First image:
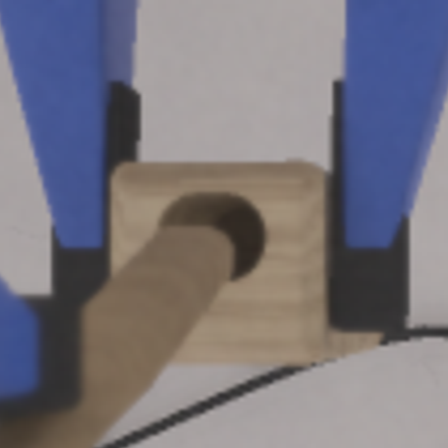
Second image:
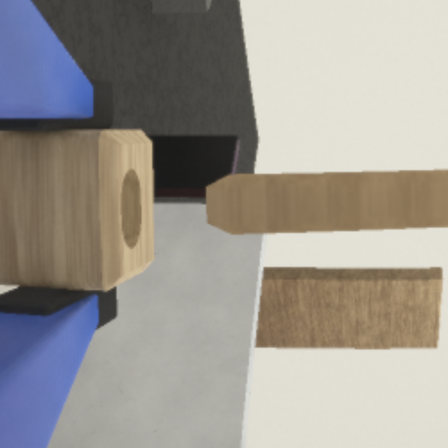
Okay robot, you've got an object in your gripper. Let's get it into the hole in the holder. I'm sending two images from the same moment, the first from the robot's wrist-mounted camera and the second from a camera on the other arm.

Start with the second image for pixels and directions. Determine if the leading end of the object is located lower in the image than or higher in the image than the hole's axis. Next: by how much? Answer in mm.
Higher, 0.8 mm
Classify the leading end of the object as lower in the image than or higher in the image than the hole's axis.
Higher
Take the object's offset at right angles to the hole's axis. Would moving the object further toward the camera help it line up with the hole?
Yes
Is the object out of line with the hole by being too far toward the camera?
No
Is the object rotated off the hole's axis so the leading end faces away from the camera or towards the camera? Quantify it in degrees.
Towards, 12°
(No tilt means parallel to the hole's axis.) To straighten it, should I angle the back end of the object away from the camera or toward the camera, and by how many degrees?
Toward the camera, 12 degrees
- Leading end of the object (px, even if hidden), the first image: (196, 251)
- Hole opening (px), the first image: (210, 237)
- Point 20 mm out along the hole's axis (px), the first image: (177, 231)
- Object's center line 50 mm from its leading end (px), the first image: (100, 364)
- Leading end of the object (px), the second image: (206, 205)
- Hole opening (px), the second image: (131, 208)
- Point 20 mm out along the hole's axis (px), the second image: (249, 210)
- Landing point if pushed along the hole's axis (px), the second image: (135, 203)
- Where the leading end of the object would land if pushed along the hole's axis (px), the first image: (216, 254)
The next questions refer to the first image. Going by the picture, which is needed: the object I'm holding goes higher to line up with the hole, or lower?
higher
